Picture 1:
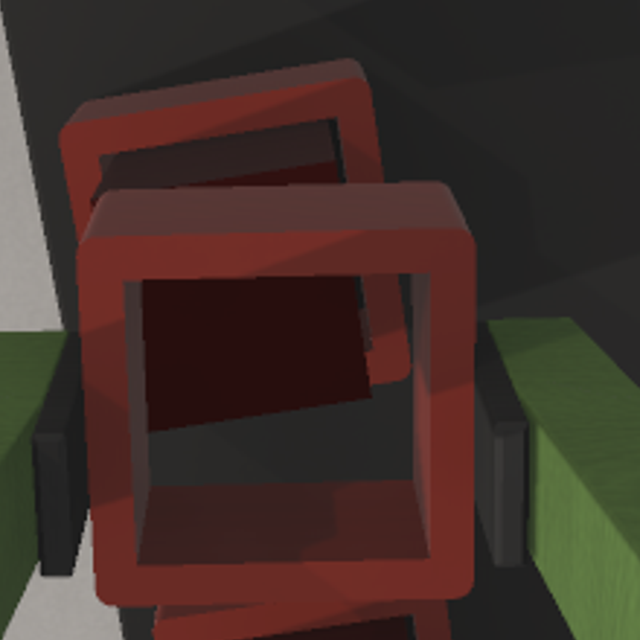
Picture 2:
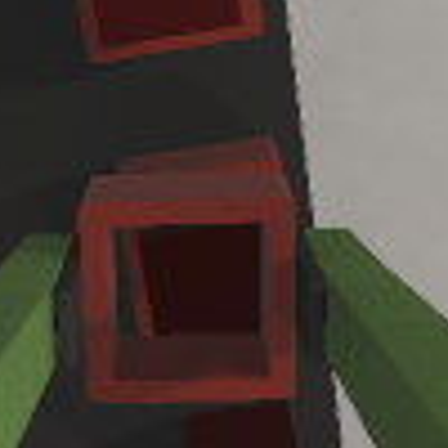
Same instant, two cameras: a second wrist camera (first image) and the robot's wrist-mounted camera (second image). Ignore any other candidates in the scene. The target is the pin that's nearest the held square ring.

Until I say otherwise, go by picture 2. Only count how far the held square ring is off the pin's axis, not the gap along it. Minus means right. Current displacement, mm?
4 mm

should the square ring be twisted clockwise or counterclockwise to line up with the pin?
counterclockwise

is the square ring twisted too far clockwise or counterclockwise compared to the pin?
clockwise

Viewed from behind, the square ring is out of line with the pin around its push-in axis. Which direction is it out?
Clockwise

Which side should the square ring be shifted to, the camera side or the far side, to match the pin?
The far side, 5 mm.

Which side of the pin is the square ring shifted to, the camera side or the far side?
The camera side, 5 mm.

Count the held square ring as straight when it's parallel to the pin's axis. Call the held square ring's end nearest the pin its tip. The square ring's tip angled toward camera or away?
away
